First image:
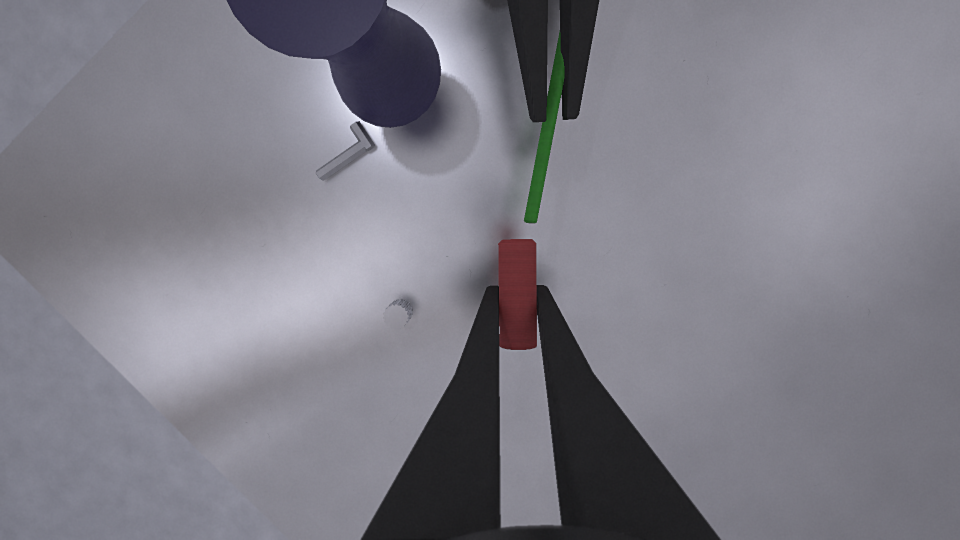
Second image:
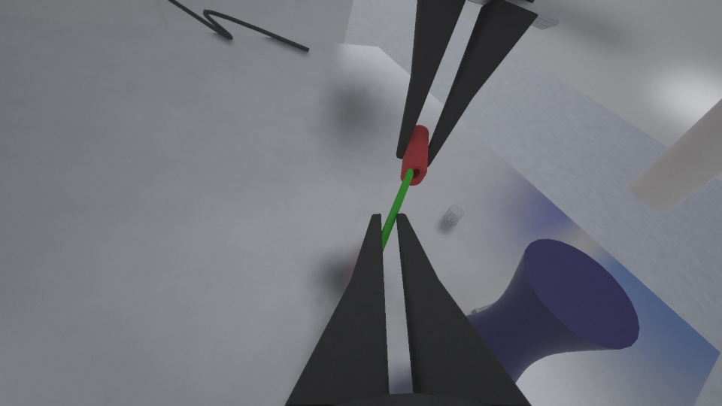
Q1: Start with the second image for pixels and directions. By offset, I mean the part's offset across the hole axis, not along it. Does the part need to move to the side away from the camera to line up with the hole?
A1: Yes
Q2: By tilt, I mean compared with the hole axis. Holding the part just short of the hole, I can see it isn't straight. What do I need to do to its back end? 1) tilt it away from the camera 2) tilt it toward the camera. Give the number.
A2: 1
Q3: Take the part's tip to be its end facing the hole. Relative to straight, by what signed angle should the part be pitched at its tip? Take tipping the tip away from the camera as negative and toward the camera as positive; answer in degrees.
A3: +3°
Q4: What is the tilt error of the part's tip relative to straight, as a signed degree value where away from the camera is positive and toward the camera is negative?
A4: +3°
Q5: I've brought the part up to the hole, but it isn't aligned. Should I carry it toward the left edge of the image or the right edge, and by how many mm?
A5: The right edge, 3.3 mm
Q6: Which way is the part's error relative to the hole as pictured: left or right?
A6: Left
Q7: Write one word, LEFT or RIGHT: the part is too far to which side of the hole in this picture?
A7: LEFT
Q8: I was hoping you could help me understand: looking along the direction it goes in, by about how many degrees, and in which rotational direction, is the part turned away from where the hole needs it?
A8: 18° counterclockwise
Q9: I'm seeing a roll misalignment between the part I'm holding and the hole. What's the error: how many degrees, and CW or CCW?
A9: 18° CCW
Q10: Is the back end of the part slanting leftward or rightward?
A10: It slants leftward.
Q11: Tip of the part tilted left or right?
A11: Right
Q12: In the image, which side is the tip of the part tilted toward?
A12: Right
